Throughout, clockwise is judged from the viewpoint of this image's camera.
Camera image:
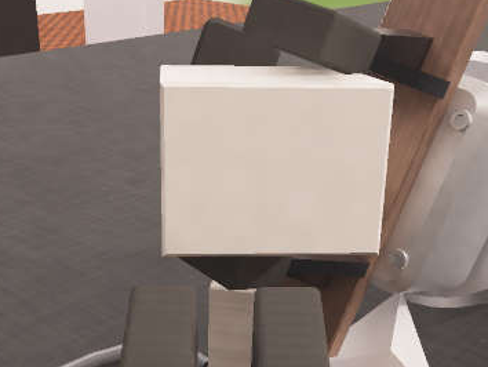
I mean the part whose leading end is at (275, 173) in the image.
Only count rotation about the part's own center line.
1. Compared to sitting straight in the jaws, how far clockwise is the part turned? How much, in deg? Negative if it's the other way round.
-18.8
